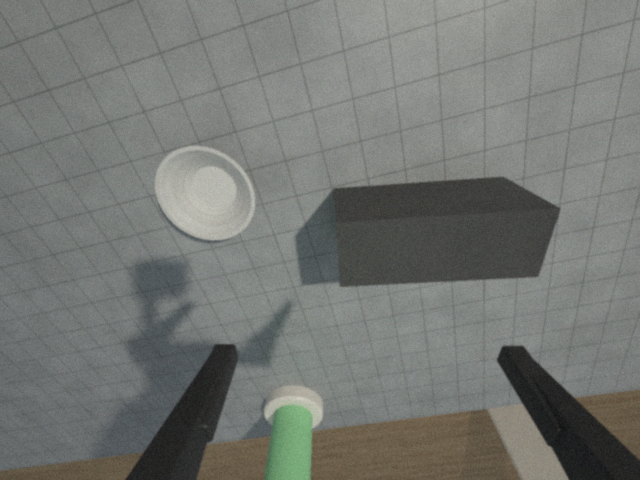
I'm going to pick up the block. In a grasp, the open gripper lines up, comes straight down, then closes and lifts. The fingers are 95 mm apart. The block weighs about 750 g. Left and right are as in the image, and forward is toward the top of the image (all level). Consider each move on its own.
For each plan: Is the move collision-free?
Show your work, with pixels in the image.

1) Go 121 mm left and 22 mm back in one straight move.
Path of the gripper's tip: (366, 352) to (65, 384)
Height above the table: 212 mm to 212 mm
Nothing is in the way.
Answer: Yes.

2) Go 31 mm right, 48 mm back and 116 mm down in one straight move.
Path of the gripper's tip: (366, 352) to (384, 275)
Height above the table: 212 mm to 96 mm
Nothing is in the way.
Answer: Yes.

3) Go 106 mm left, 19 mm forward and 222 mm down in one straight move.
Path of the gripper's tip: (366, 352) to (235, 156)
Height above the table: 212 mm to -10 mm
After 213 mm, a finger hits the bowl at (181, 163).
Answer: No.
